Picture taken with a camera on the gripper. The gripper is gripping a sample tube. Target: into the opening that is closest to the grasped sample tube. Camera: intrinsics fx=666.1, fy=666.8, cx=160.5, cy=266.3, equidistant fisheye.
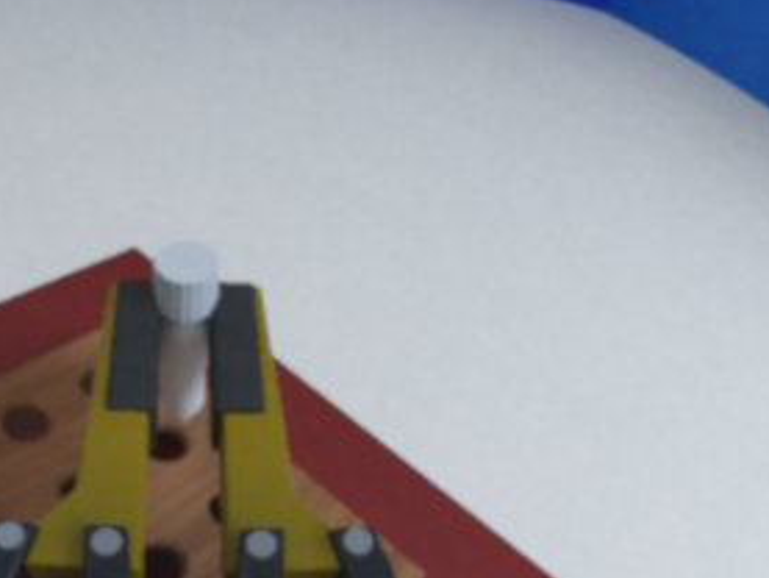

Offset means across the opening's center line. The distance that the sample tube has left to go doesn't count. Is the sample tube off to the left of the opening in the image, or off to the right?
It's off to the right.
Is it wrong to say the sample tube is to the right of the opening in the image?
No
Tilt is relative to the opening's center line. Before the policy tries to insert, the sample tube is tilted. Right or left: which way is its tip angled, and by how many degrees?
Right, 6.8 degrees
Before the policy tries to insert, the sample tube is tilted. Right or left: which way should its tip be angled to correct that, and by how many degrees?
Left, 6.8 degrees
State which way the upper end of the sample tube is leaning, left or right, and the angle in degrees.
Left, 6.8 degrees
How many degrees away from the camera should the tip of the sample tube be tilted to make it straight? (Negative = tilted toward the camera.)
-6.5°
